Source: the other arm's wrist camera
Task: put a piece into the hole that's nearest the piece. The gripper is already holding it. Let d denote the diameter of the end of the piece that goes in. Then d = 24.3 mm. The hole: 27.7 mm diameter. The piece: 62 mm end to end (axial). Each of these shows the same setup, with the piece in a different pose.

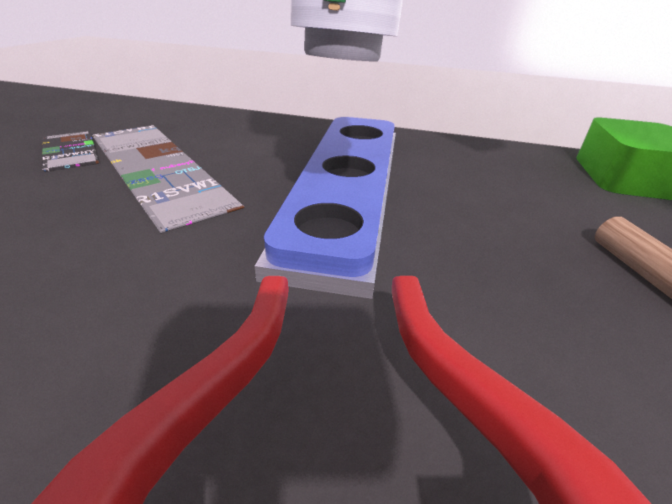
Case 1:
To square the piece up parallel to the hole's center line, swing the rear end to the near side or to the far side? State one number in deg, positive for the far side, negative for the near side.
-6
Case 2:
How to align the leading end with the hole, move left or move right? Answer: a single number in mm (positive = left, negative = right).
+2.5
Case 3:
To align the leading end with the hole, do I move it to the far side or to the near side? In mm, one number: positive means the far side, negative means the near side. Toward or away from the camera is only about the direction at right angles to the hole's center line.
+0.1
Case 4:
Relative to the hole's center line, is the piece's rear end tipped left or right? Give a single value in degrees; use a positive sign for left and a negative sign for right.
-3
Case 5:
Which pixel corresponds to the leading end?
(341, 57)

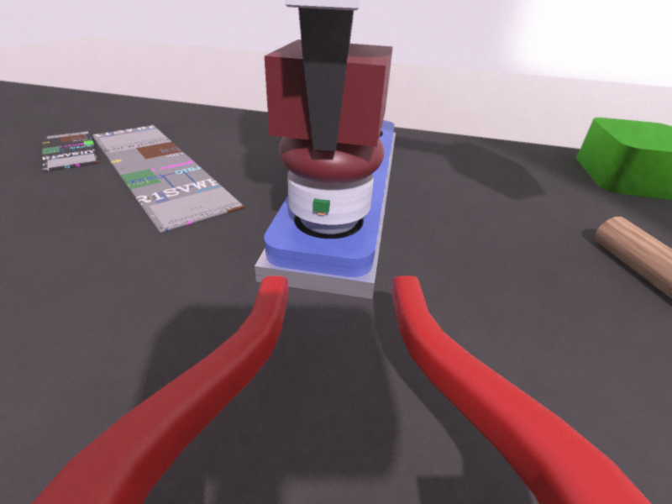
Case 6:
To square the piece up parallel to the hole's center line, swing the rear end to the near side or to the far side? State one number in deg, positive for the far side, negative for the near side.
0
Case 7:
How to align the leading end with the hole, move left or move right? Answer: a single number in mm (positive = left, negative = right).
+0.1
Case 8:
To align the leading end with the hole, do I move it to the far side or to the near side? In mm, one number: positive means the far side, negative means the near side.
-0.5
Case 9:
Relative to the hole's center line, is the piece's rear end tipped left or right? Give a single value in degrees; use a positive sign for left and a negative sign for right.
0
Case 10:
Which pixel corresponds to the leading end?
(329, 218)

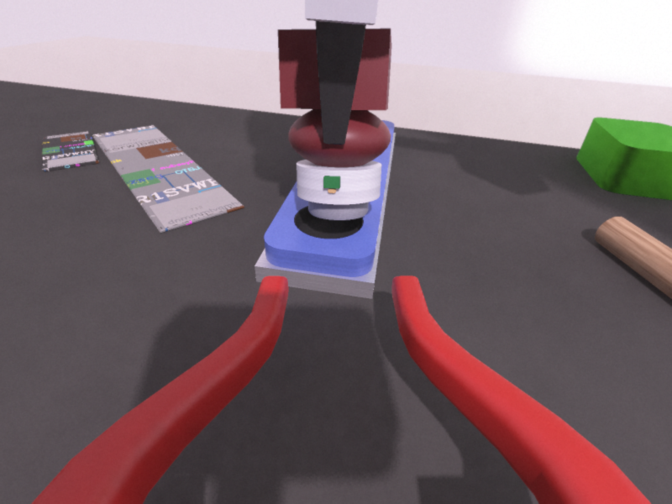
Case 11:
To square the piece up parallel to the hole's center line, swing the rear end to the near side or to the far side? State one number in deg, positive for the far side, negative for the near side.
-14
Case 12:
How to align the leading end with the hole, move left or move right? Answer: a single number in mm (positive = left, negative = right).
+3.7
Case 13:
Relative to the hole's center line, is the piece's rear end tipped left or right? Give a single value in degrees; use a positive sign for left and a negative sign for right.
+2
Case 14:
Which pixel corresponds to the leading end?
(338, 211)

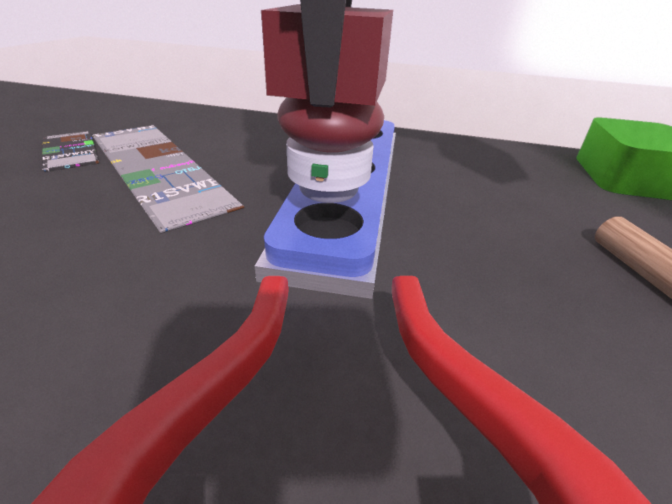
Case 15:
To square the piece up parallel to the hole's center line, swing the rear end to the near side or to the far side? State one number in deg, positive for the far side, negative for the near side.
0
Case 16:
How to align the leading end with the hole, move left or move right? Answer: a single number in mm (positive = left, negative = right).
-0.4
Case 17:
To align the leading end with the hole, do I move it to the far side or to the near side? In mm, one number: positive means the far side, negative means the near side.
-6.2
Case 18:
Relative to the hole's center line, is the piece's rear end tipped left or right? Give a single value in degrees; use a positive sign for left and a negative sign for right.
0
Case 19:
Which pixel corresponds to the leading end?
(328, 189)

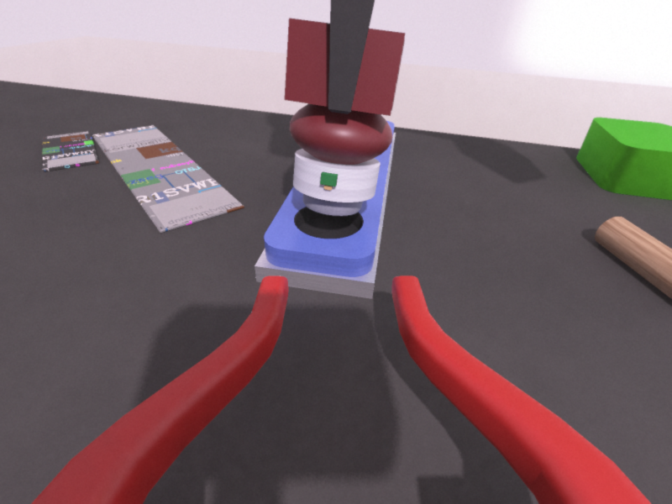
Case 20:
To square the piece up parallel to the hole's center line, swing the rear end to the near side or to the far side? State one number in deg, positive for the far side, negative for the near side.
-9
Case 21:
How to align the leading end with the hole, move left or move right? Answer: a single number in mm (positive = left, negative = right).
+1.1
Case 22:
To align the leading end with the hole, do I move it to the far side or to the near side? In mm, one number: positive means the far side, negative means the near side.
-2.4
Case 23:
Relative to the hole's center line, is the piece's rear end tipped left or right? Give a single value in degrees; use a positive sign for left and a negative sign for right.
-5
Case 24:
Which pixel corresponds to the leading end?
(332, 204)

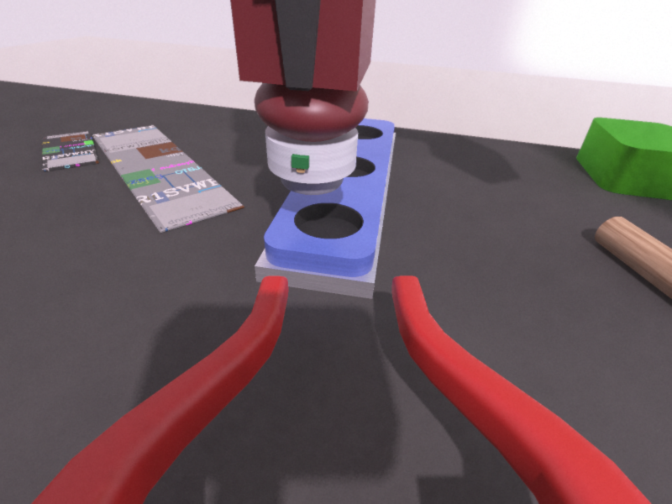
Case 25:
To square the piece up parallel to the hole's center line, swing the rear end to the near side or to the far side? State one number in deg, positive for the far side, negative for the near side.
+2
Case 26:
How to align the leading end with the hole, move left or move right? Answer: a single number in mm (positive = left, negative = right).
-6.9
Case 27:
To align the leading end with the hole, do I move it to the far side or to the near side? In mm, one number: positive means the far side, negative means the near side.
-1.2
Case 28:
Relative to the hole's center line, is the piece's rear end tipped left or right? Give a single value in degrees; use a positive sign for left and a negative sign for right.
0
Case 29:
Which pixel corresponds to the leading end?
(312, 180)

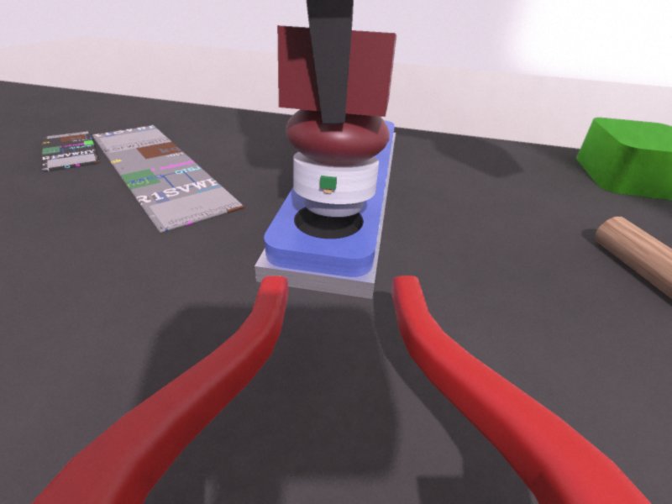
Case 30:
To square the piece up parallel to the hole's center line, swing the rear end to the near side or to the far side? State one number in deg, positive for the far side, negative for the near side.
-6
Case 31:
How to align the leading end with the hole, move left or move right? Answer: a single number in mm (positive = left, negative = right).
+1.7
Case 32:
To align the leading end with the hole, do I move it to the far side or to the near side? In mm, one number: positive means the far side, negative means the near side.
-3.0
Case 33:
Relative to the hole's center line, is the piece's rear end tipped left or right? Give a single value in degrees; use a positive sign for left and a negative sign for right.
-1
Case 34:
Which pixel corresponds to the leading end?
(333, 205)

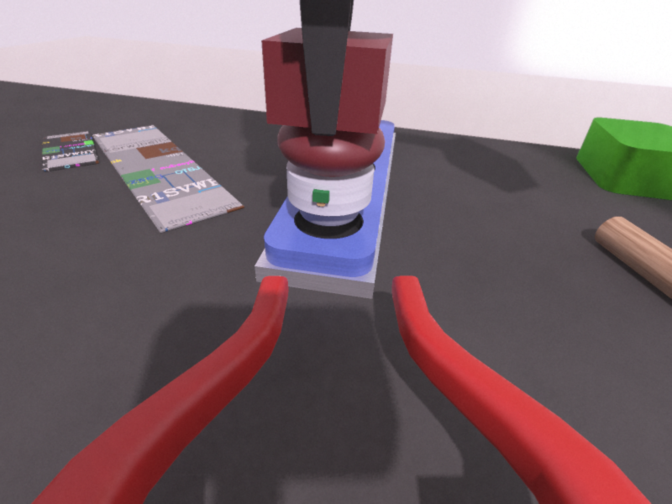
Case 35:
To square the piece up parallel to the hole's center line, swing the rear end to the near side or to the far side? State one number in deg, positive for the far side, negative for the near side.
0
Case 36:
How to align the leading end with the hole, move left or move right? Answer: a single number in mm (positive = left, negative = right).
0.0
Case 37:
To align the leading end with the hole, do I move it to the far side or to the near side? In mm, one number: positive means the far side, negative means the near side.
0.0
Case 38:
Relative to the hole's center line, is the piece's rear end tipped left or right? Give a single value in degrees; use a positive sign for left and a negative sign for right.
0
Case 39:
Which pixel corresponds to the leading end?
(329, 210)
